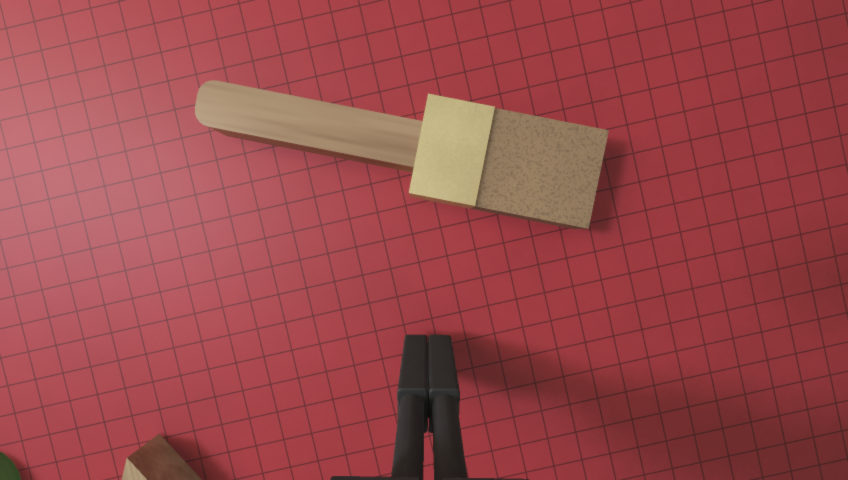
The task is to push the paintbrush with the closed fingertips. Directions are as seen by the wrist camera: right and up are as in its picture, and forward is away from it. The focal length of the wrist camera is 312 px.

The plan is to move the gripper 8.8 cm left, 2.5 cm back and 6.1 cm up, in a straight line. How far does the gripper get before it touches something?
All the way

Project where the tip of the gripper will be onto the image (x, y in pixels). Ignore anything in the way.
[164, 195]

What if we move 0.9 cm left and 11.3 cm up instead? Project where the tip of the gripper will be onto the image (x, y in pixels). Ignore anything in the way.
[405, 78]

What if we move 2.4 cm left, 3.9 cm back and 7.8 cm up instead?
[346, 129]
